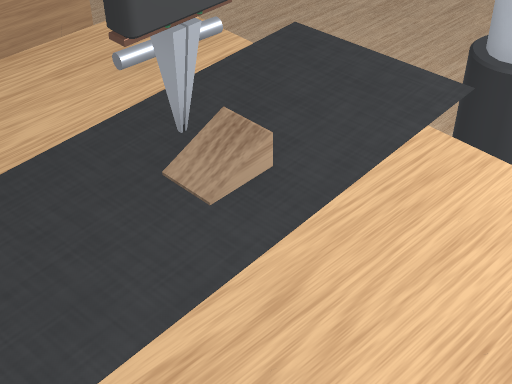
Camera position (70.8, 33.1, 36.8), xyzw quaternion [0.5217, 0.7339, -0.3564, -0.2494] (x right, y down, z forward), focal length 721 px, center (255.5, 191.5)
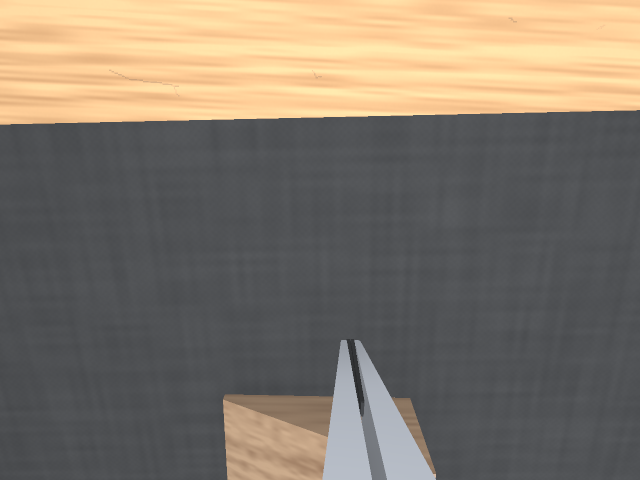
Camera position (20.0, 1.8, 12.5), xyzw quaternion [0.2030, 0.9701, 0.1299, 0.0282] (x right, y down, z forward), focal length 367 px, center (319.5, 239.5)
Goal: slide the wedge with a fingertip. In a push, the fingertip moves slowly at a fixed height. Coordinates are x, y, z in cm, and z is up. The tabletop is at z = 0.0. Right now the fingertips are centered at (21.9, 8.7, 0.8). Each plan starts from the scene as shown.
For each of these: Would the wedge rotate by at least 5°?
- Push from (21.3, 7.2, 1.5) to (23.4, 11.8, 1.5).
No.
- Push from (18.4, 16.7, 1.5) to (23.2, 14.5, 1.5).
No.
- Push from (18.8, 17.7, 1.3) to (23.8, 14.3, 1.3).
No.
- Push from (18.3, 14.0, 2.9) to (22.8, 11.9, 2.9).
Yes.
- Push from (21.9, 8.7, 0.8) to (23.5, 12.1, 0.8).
No.
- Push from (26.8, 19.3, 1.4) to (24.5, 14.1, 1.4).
No.
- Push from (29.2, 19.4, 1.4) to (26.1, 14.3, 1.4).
Yes.
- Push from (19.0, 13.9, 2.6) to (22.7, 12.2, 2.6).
Yes.
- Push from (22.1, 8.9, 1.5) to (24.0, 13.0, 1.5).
No.
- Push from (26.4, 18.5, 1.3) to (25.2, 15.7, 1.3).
No.
